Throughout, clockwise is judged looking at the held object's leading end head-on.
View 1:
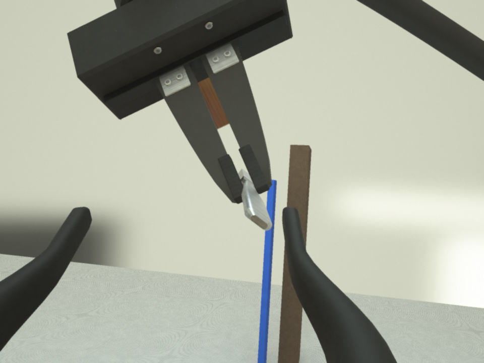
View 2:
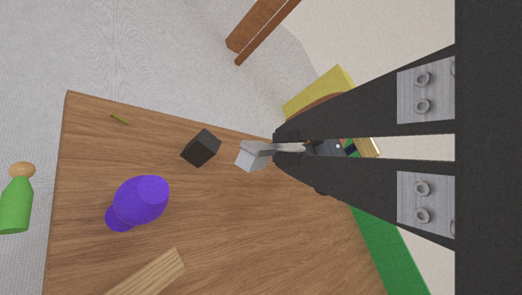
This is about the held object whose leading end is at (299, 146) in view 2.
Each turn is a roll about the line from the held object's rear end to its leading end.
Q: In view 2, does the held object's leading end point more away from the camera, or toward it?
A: Away
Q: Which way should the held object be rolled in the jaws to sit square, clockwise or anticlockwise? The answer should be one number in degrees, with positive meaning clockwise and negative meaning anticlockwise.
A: +27
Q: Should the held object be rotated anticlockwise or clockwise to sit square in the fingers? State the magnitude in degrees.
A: Clockwise, 27°
